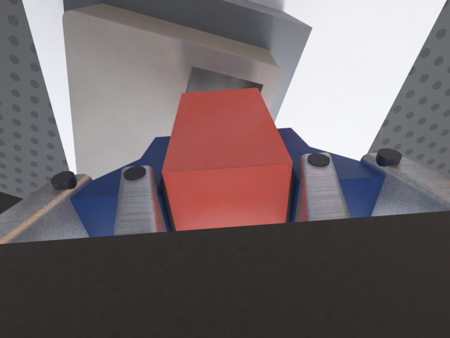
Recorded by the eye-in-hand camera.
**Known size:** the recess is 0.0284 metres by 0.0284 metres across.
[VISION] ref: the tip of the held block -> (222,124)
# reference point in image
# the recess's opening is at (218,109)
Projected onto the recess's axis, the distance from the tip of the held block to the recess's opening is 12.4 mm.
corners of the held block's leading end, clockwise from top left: (181,92), (257,87), (256,152), (191,156)
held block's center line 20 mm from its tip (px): (224,153)
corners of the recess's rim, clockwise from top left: (190,65), (263,84), (242,146), (178,132)
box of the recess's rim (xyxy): [178, 65, 263, 146]
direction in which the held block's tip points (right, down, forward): [-0.05, -0.57, 0.82]
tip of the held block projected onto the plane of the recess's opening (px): (222,111)
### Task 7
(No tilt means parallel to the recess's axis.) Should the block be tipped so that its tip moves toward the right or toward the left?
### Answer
Its tip should move toward the right.
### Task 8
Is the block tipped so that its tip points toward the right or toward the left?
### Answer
Its tip points toward the left.
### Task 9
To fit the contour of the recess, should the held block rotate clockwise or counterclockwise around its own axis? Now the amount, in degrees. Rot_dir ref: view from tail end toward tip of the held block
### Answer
clockwise, 17.4 degrees
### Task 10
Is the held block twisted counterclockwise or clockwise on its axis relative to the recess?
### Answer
counterclockwise
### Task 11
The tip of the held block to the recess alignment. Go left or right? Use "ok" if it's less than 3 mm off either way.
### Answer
ok
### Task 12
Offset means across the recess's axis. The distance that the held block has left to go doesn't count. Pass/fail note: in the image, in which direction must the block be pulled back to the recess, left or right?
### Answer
Left
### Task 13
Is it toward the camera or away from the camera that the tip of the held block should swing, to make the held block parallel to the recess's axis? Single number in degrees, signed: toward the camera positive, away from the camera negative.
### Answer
+1.1
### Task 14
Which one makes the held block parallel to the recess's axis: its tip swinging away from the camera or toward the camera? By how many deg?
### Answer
toward, 1.1 degrees
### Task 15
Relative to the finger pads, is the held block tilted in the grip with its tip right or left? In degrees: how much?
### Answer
0.0 degrees
